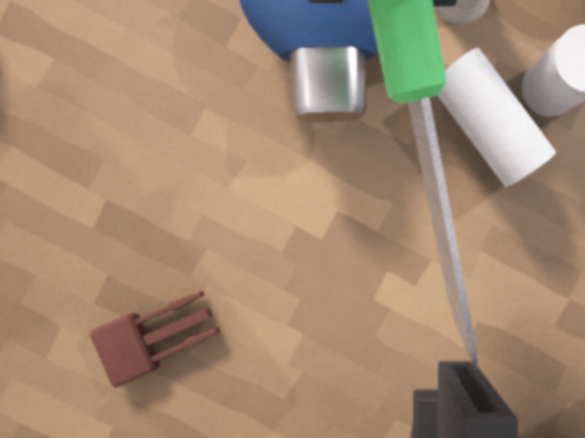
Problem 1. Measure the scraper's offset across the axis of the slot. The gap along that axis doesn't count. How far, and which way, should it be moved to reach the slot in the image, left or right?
1 mm right
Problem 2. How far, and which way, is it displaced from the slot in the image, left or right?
1 mm left
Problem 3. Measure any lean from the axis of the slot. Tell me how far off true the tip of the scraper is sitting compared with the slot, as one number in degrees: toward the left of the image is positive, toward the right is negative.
-10°
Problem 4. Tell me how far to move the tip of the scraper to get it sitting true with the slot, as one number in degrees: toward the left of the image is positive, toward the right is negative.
10°
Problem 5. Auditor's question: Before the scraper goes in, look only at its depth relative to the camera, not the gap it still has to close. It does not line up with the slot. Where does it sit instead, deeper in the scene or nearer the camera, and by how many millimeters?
Deeper in the scene, 21 mm
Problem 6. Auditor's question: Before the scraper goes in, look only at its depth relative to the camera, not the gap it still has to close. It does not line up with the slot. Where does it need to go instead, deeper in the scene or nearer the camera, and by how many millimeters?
Nearer the camera, 21 mm
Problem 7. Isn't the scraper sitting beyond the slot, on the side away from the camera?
Yes
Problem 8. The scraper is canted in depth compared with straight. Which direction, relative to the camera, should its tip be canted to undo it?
Toward the camera
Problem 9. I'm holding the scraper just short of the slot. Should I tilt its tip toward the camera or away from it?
Toward the camera.
